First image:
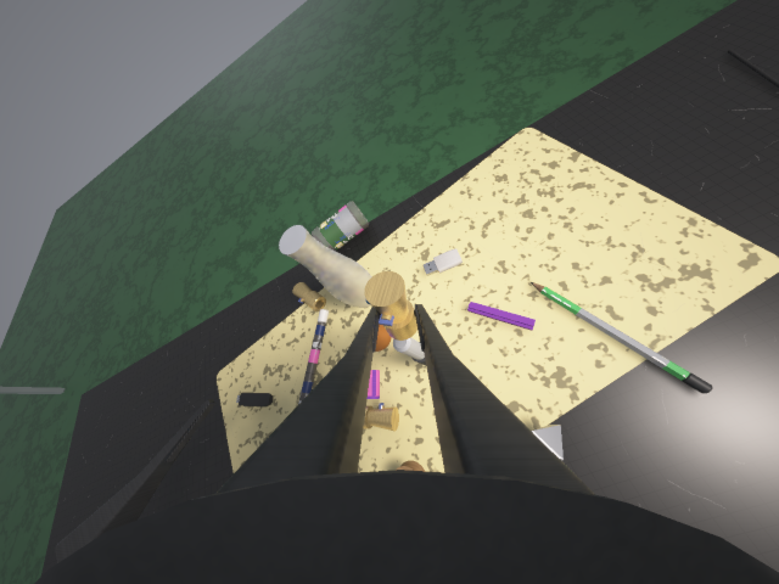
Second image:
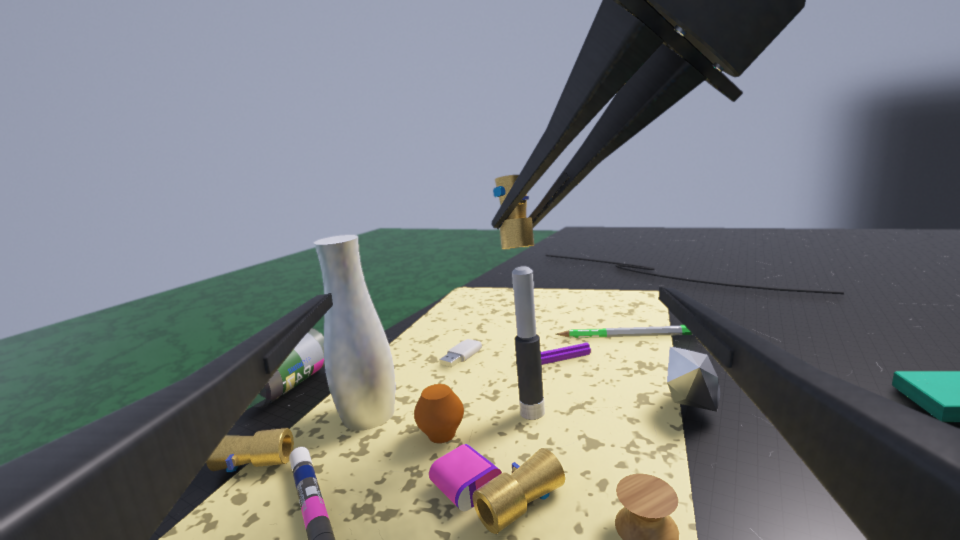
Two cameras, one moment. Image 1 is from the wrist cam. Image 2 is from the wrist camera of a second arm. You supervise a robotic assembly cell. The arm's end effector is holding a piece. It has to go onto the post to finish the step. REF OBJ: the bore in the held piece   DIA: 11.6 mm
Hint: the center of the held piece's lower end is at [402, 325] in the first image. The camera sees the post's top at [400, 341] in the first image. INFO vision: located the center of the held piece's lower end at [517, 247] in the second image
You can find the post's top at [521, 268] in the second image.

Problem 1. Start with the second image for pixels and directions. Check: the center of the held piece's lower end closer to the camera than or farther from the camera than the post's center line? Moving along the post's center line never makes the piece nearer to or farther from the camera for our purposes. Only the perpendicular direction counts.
farther

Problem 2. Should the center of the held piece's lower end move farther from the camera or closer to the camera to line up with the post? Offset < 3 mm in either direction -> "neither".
closer

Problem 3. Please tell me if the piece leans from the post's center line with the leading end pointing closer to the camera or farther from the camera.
closer

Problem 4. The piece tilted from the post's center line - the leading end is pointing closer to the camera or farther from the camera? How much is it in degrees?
13° closer

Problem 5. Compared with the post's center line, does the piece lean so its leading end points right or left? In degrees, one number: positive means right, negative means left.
+2

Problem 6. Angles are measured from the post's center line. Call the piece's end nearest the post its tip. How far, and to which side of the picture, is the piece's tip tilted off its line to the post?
2° to the right

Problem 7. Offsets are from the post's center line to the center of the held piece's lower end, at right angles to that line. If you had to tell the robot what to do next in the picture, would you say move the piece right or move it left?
I'd say move it right.
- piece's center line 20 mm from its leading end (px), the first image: [394, 308]
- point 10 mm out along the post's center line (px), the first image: [394, 338]
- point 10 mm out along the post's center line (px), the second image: [520, 250]
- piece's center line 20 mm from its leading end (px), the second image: [514, 211]
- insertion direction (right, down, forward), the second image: [0.10, 0.96, 0.27]
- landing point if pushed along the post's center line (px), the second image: [519, 264]
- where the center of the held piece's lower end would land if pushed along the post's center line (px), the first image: [407, 329]

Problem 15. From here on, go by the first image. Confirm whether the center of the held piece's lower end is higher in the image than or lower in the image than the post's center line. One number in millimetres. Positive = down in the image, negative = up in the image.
-7

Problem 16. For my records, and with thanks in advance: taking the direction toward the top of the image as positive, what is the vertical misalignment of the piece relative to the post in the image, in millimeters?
+7 mm
